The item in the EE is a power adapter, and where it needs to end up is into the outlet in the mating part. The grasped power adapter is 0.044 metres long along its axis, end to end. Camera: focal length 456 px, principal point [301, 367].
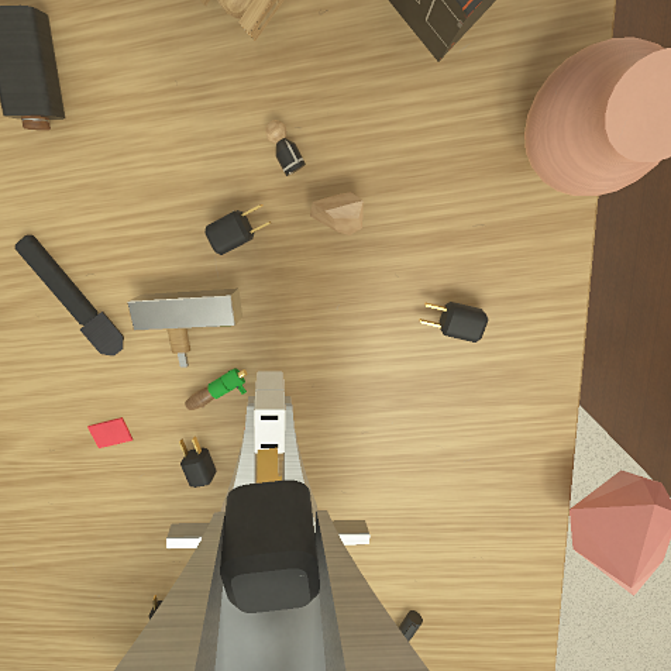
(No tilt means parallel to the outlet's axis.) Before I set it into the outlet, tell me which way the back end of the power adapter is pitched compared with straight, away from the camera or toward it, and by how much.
Away from the camera by 10°

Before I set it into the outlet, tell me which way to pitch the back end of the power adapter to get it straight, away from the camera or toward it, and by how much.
Toward the camera by 10°

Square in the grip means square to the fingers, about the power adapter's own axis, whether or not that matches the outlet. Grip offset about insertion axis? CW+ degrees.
-7°

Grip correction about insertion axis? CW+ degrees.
+7°

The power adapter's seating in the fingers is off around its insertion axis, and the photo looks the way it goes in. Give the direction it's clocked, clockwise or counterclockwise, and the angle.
counterclockwise, 7°

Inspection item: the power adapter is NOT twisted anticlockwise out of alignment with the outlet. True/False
False

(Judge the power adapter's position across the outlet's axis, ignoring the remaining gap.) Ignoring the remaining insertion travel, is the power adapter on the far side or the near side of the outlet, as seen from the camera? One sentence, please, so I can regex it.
It is on the near side.

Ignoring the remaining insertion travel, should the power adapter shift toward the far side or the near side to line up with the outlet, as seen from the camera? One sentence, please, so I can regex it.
It should shift toward the far side.

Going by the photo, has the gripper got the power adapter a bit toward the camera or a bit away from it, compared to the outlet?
A bit toward the camera, 4.9 mm.
